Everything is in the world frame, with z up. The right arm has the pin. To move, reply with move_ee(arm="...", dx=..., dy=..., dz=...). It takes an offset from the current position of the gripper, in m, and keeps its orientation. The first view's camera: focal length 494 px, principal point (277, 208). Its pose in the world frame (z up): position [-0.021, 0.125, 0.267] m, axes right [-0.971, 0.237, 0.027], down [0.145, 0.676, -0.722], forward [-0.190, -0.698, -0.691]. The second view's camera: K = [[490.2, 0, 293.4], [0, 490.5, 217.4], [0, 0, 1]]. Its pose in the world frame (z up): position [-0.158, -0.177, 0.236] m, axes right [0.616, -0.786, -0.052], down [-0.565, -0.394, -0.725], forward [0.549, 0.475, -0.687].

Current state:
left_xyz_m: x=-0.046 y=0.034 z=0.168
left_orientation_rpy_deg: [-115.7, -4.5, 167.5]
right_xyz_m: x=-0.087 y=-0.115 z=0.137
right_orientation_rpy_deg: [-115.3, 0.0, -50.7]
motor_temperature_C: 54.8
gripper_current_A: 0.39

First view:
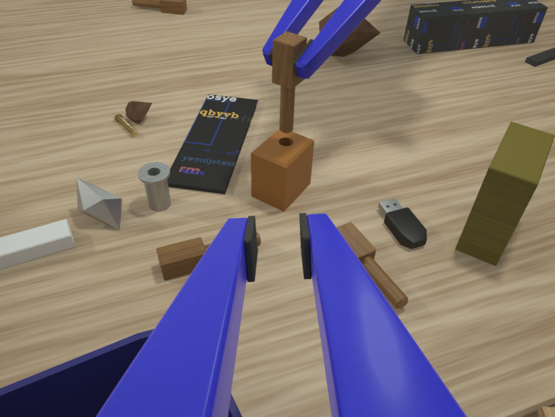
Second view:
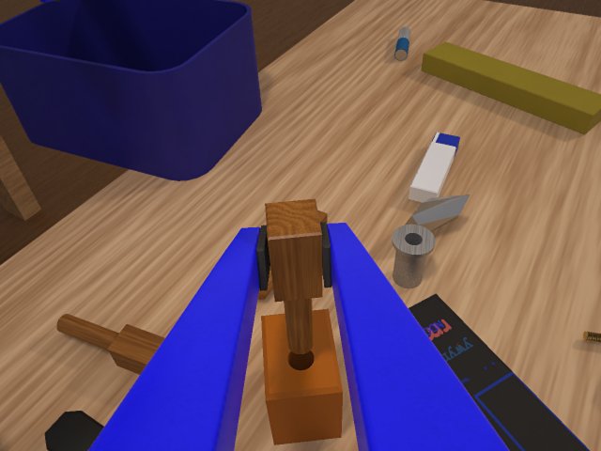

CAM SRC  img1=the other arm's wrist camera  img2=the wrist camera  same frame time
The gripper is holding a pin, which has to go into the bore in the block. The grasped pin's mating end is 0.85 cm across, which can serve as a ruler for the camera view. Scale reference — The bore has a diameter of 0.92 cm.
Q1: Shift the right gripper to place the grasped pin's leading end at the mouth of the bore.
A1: move_ee(arm="right", dx=0.000, dy=0.000, dz=-0.009)

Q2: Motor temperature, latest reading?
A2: 54.8 C
